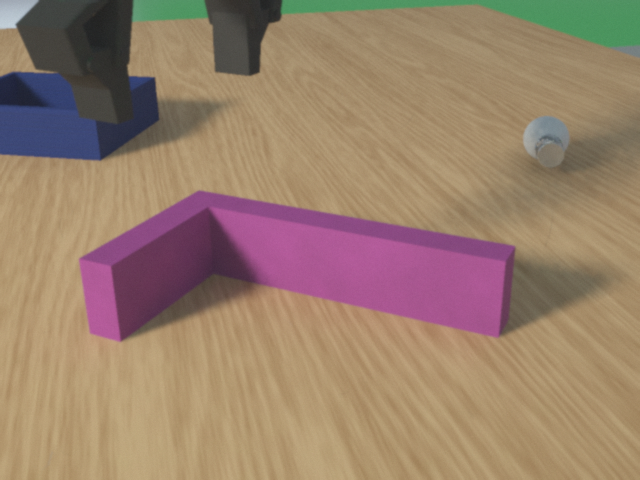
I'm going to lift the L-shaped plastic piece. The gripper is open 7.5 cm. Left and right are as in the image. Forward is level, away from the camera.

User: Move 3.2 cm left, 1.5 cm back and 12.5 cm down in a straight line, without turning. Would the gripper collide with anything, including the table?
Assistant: Yes.
